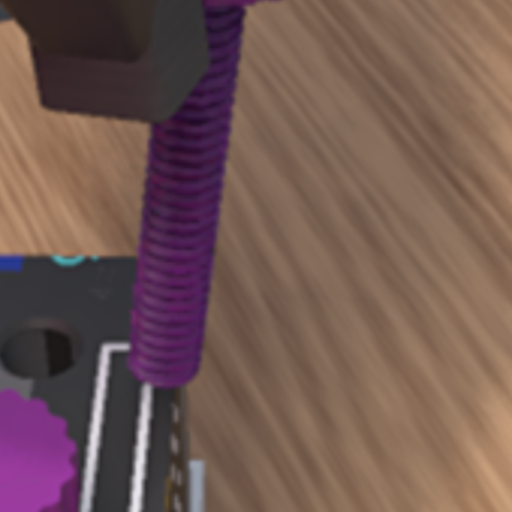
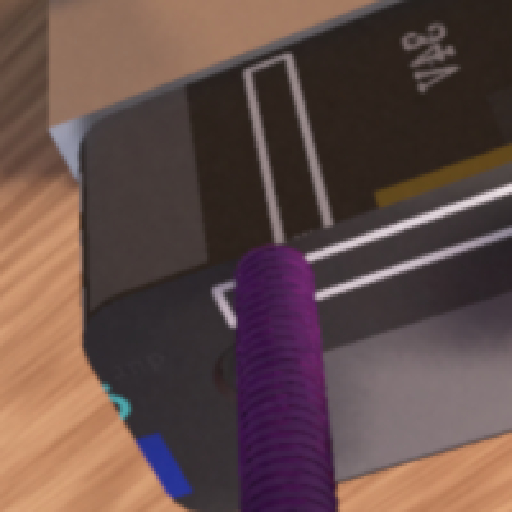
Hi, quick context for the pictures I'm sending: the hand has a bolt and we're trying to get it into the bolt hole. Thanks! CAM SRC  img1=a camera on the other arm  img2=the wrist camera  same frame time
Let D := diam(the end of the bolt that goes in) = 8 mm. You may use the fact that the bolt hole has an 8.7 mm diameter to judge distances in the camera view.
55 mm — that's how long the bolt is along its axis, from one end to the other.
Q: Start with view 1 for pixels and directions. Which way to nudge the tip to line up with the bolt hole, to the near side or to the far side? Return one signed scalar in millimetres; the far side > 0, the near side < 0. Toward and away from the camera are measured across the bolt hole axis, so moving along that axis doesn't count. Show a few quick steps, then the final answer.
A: View 1: tip at (163, 365), bolt hole at (38, 347)
View 2: tip at (273, 275), bolt hole at (262, 372)
Let g be the gap along the axis, d the offset away from view 1's camera, and s the offset to the right in view 1
s ≈ 13.5 mm
In view 1 it looks -3.4 mm out along the axis: 0.75 g + 0.66 d - 0.03 s = -3.4
In view 2 it looks 2.5 mm across the axis (right is positive): -0.93 d - 0.38 s = 2.5
Solving: g = 3.2 mm, d = -8.2 mm
So: 8.2
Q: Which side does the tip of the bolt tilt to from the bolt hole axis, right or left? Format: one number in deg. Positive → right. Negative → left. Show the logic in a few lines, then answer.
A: Tip at (163, 365)
30 mm back along its center line: (190, 130)
If it were straight, that would be at (153, 134)
The difference has a component of 37.4 px right
At about 10.44 px/mm, that's 37.4 / 10.44 = 3.6 mm
Its tail end leans asin(3.6 / 30) = 7° that way, so its tip points left
So: -7
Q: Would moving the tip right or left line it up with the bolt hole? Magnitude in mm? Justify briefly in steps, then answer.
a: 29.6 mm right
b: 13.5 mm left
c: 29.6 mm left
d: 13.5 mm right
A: Tip at (163, 365), bolt hole at (38, 347)
Gap along the axis ≈ 3.2 mm
Pushed straight in, it lands at (165, 387)
Its miss has a component of 123.2 px right
Scale that way ≈ 9.13 px/mm
Offset = 123.2 / 9.13 = 13.5 mm
So: b
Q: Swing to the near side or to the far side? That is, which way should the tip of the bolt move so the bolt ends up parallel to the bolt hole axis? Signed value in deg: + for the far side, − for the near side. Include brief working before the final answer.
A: Tip at (163, 365)
30 mm back along its center line: (190, 130)
If it were straight, that would be at (153, 134)
The difference has a component of 3.6 px to the far side
At about 5.97 px/mm, that's 3.6 / 5.97 = 0.6 mm
Its tail end leans asin(0.6 / 30) = 1° that way, so its tip points to the near side
So: 1
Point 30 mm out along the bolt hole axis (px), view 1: (14, 125)
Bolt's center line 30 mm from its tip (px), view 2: (286, 476)
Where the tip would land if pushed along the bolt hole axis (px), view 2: (269, 255)
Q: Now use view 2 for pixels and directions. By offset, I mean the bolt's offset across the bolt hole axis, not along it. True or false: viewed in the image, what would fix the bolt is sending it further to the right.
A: False
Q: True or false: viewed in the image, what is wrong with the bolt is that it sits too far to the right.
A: True
